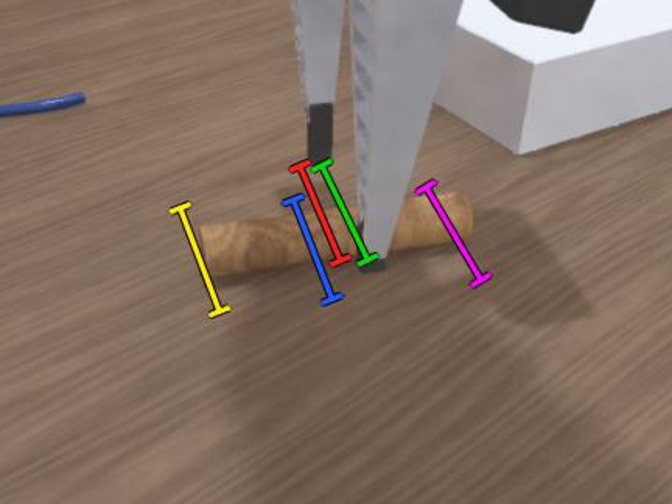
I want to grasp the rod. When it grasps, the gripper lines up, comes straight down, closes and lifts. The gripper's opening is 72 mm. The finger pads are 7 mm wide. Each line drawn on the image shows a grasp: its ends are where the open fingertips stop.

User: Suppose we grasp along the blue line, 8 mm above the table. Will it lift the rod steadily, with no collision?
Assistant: Yes.
